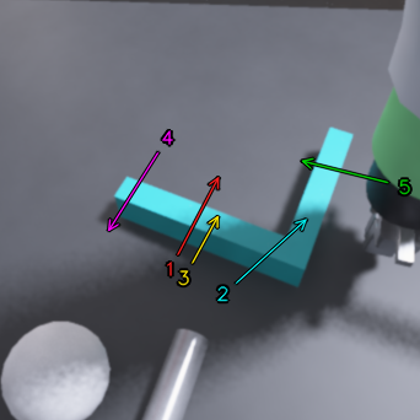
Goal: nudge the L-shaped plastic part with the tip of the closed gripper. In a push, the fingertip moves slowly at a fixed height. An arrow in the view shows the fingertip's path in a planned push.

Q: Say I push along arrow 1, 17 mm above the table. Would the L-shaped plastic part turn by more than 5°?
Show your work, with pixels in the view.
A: The push goes from (177, 254) to (218, 177).
In the view, it goes mostly up.
The center of mass is at (258, 214).
The push's line passes left of the center of mass.
Pushing up, left of the center of mass, turns it clockwise.
Answer: Yes.
